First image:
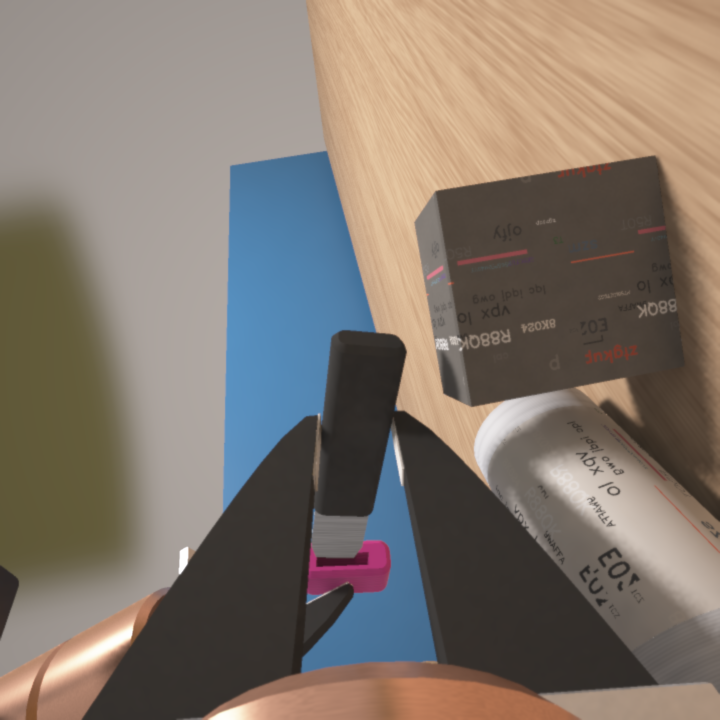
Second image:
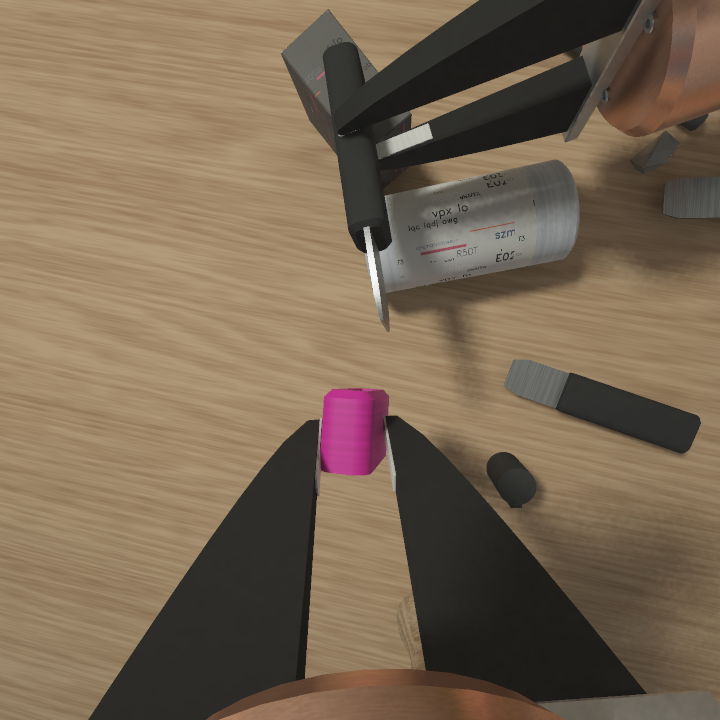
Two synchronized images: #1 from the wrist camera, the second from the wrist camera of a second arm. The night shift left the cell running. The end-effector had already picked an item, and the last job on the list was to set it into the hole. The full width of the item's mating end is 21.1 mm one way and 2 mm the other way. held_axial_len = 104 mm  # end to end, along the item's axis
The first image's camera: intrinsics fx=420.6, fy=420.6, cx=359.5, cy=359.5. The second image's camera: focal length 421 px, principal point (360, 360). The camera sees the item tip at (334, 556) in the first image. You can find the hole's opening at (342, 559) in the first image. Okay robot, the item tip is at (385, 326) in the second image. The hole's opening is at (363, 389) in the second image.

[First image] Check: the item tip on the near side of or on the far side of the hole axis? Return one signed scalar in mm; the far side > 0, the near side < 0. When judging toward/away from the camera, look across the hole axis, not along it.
-7.1
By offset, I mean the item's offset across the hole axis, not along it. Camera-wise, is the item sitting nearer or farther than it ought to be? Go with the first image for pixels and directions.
nearer
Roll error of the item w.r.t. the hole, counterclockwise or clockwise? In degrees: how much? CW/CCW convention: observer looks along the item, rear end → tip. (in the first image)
0 degrees
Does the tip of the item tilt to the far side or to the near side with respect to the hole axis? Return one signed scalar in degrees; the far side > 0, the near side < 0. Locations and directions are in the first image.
-13
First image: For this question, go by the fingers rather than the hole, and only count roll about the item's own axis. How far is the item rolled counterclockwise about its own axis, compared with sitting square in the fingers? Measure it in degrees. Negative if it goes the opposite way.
2
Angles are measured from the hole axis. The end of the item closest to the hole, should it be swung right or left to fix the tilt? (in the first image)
It should be swung right.
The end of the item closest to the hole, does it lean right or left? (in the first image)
It leans left.
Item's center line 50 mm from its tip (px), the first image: (348, 470)
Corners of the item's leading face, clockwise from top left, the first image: (316, 554), (353, 555), (353, 557), (316, 557)
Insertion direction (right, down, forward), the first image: [-0.03, 0.73, 0.69]
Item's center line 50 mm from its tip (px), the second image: (364, 192)
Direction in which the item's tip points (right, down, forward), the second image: [0.14, 0.97, -0.19]
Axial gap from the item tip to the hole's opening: 21.8 mm
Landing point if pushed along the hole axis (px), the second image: (381, 391)
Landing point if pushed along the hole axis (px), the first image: (335, 575)
